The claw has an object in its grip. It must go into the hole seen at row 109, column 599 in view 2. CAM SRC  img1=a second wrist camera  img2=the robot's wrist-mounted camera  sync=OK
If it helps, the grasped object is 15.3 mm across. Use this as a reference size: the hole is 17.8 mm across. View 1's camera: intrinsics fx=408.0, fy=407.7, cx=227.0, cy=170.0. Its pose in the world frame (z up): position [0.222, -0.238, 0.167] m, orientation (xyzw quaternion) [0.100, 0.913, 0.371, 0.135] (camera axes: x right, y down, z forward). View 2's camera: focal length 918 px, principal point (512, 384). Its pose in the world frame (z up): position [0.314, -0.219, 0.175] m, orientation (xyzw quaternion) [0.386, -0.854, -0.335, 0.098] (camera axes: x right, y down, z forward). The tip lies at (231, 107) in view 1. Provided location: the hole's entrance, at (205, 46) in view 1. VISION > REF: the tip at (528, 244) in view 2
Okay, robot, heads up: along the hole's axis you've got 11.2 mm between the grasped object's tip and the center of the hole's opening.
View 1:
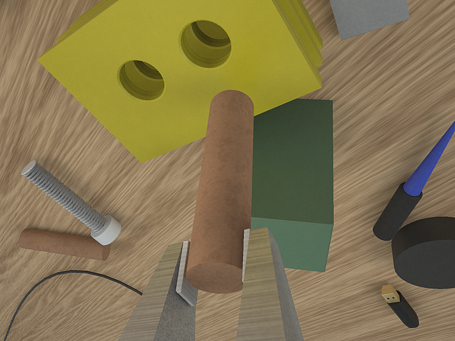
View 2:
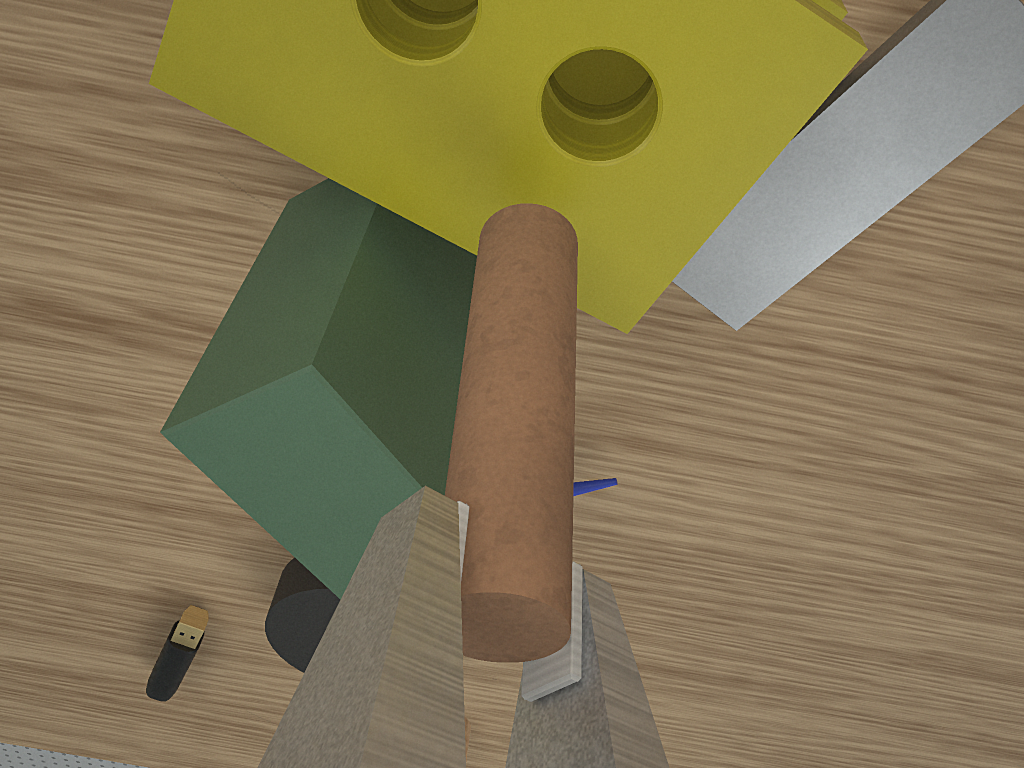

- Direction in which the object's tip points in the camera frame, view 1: [0.06, -0.73, 0.68]

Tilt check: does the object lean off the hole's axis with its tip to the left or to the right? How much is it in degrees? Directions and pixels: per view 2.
Left, 2°

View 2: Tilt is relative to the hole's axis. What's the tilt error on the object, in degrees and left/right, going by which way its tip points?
2° left

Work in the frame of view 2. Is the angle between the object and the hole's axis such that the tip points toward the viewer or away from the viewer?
Toward

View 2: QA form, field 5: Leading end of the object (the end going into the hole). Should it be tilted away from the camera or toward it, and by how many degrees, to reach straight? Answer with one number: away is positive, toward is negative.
6°
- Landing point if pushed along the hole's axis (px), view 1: (237, 89)
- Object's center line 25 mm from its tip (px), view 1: (227, 158)
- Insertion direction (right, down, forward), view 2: [0.09, -0.65, 0.76]

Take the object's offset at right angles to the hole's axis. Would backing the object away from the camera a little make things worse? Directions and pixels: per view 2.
Yes

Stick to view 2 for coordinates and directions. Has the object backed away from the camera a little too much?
Yes
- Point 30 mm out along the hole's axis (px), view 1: (183, 97)
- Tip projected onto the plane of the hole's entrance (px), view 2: (533, 207)
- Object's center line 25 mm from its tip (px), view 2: (519, 358)

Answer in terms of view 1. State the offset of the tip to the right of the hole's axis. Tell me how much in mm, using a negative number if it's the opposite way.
+15.5

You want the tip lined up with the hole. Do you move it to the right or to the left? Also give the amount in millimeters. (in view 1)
Left, 15.5 mm
